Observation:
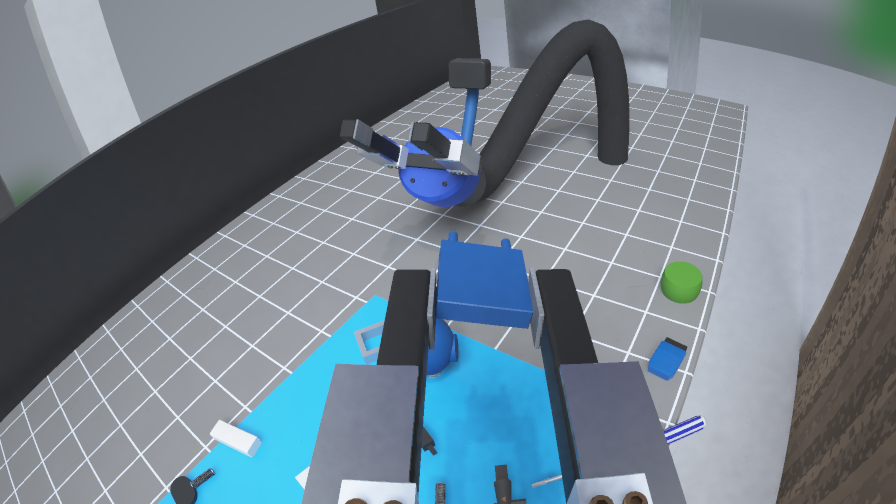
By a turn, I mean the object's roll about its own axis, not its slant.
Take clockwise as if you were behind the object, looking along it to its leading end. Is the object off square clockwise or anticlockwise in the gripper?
clockwise

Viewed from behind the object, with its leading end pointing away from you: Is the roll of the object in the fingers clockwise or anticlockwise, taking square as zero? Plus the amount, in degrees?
clockwise, 9°
